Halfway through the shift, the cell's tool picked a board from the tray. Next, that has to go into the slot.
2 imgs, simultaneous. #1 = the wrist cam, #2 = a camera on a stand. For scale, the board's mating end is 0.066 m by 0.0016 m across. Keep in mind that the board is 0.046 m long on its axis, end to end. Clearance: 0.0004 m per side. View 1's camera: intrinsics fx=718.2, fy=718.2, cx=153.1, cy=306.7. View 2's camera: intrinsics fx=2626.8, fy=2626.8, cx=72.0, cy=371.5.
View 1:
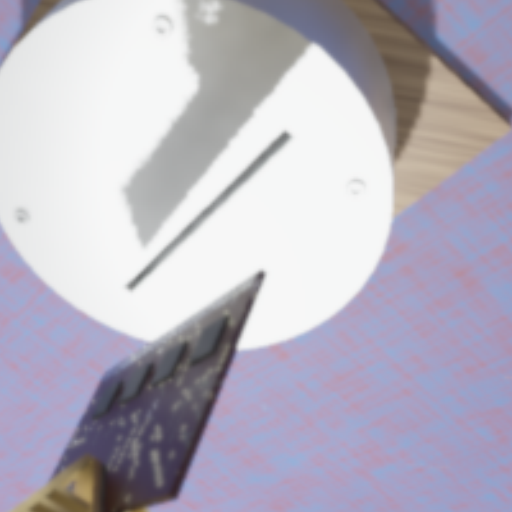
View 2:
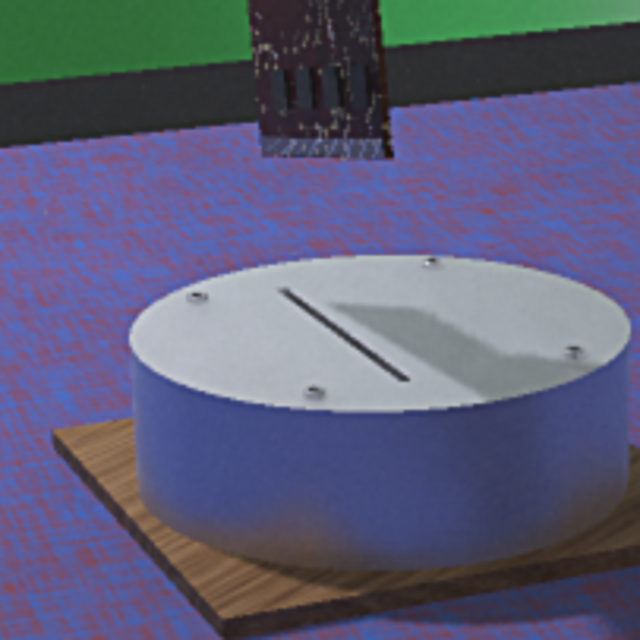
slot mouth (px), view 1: [198, 221]
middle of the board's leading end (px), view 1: [173, 330]
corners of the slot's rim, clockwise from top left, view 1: [125, 286], [283, 132], [291, 138], [132, 291]
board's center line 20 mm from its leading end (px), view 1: [136, 406]
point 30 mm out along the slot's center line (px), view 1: [169, 299]
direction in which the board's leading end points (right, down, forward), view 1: [0.38, -0.75, 0.55]
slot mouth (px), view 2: [341, 331]
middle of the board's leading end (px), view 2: [324, 157]
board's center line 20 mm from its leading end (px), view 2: [314, 58]
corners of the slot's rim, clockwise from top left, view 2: [278, 289], [288, 288], [412, 378], [401, 380]
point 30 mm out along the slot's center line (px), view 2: [339, 190]
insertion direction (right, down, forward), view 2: [0.05, 0.94, 0.32]
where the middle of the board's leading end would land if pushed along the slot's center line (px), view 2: [328, 334]
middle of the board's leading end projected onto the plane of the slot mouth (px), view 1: [208, 228]
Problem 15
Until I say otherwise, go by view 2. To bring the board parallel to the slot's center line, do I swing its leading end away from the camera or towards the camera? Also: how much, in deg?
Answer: away, 11 deg
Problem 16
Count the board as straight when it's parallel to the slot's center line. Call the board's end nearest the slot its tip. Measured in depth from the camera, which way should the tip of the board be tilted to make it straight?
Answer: Away from the camera
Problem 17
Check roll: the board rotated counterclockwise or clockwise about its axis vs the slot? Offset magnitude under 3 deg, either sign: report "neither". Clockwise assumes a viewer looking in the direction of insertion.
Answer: neither
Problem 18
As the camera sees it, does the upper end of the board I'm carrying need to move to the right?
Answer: Yes
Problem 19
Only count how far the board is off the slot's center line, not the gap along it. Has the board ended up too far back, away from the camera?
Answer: No
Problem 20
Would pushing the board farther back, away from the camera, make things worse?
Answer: No
